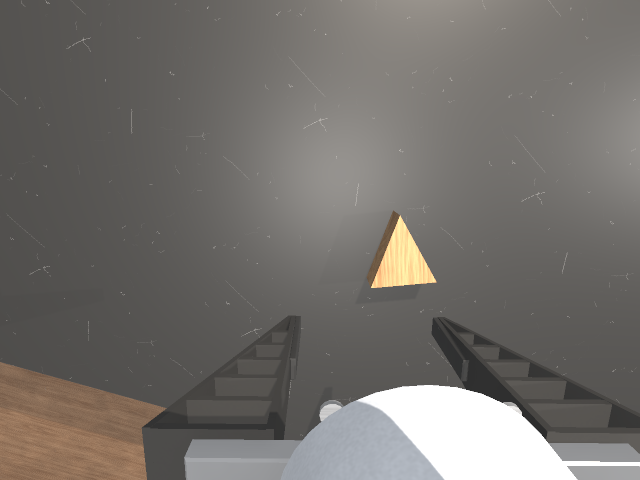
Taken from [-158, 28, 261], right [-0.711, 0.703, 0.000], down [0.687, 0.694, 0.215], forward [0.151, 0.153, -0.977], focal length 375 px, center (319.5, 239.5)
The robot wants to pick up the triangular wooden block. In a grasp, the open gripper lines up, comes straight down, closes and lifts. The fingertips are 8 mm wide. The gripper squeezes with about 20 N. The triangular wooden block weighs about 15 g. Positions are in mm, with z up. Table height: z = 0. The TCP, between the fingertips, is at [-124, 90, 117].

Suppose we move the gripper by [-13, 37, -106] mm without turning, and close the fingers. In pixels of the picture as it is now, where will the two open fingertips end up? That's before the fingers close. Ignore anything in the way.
[359, 281] and [436, 282]

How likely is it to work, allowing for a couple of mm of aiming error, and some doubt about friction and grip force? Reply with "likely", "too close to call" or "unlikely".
too close to call
